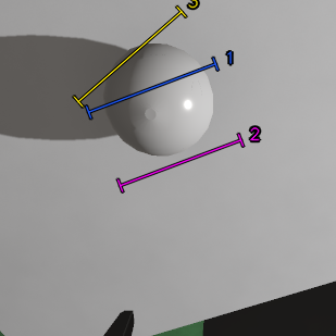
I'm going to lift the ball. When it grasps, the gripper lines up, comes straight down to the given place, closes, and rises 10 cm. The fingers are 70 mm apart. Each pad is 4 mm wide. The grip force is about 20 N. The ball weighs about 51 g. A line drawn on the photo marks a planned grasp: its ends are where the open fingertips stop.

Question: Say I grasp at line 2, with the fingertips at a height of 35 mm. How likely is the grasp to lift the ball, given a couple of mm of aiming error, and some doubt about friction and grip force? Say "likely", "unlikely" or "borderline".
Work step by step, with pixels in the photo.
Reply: Open fingertips: (120, 185) and (240, 140)
Way in: clear.
Between the pads: nothing. They close 3 mm to the side of it.
Answer: unlikely
